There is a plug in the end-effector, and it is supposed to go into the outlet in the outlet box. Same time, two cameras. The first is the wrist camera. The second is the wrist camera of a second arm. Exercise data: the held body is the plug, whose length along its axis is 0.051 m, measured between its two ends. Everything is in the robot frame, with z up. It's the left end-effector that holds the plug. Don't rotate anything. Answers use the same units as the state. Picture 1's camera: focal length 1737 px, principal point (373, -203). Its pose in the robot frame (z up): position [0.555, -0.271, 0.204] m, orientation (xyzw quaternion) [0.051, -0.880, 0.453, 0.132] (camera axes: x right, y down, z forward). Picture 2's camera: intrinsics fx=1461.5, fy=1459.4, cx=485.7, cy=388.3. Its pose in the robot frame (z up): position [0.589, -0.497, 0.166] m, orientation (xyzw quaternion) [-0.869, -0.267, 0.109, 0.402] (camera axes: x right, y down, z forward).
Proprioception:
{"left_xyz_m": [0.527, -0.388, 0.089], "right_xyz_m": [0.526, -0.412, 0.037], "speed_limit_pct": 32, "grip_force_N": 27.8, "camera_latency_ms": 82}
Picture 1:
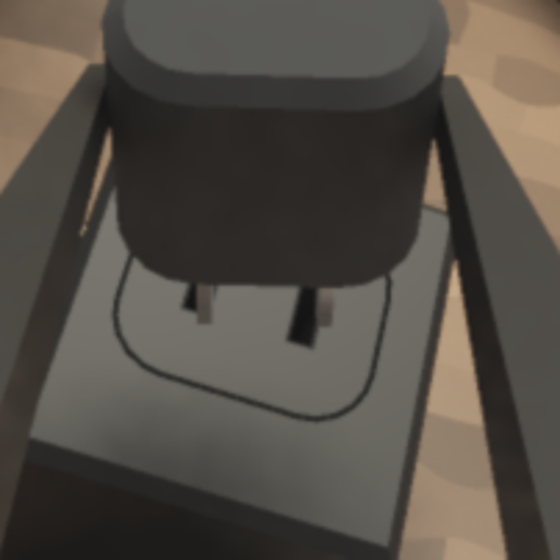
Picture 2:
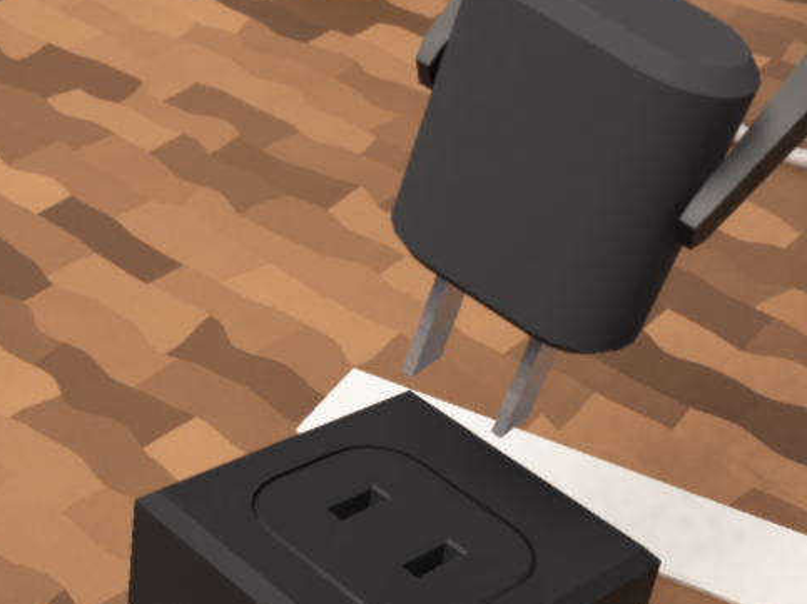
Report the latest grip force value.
27.8 N

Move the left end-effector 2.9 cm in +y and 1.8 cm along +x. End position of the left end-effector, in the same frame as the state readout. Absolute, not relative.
[0.545, -0.359, 0.089]
